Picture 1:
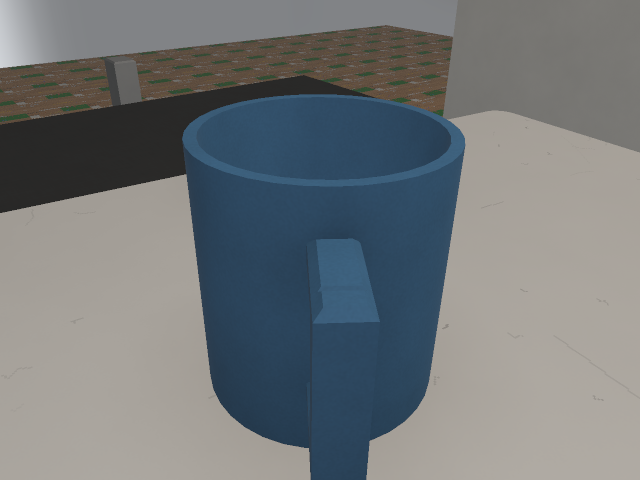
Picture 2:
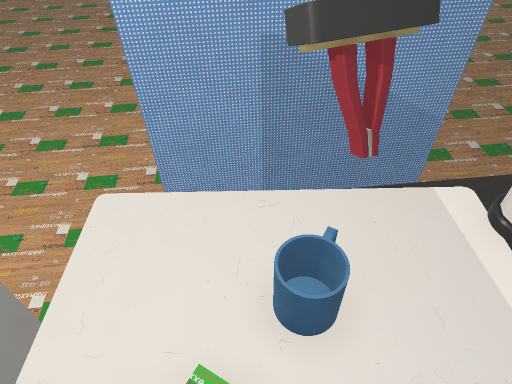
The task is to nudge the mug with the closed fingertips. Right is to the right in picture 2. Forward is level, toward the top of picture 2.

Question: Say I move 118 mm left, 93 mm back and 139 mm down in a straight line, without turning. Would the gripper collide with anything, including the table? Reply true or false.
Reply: true
